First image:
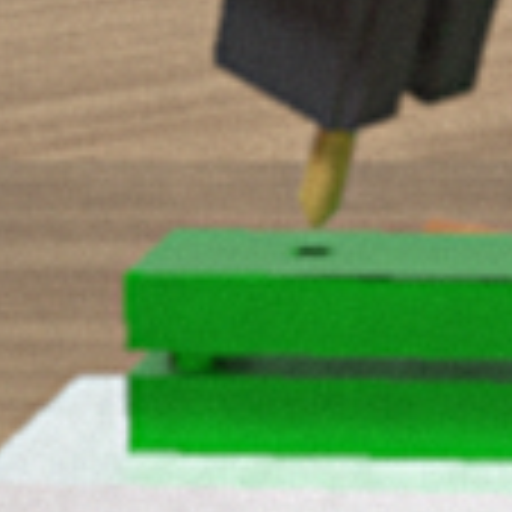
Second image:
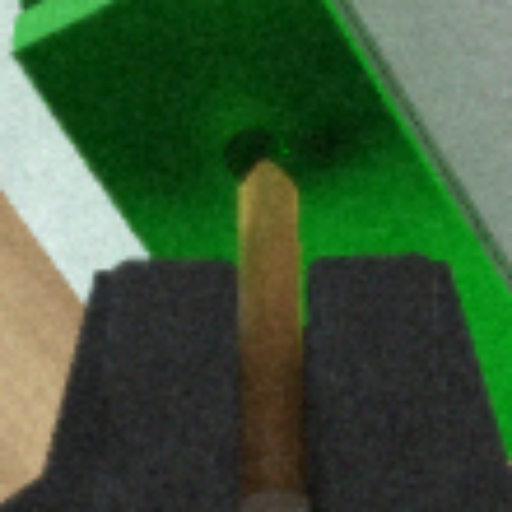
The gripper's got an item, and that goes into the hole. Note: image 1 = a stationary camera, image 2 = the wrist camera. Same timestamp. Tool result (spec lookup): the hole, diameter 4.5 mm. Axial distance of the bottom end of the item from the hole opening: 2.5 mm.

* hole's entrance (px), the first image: [311, 251]
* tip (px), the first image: [314, 224]
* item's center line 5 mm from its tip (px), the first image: [325, 176]
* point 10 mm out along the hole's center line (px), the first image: [309, 145]
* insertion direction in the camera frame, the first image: [0.02, 0.99, 0.12]
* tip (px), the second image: [267, 167]
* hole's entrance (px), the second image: [253, 154]
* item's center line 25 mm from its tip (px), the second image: [273, 466]
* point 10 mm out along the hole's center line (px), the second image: [265, 222]
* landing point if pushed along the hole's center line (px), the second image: [264, 152]
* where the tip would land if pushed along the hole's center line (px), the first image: [315, 250]

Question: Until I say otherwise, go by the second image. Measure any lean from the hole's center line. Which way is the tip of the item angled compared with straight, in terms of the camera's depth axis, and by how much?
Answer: Toward the camera, 20°

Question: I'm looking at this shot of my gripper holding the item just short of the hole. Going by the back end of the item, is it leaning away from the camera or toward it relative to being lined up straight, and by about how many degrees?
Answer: Away from the camera, 20°

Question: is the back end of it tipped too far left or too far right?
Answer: left

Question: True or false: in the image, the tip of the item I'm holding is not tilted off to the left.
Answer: True

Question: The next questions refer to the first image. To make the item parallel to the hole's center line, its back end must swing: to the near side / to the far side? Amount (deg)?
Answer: far side, 16°

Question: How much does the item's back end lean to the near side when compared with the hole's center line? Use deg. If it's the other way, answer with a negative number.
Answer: 16

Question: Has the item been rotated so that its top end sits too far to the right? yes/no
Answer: yes

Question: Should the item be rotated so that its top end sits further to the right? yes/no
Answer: no
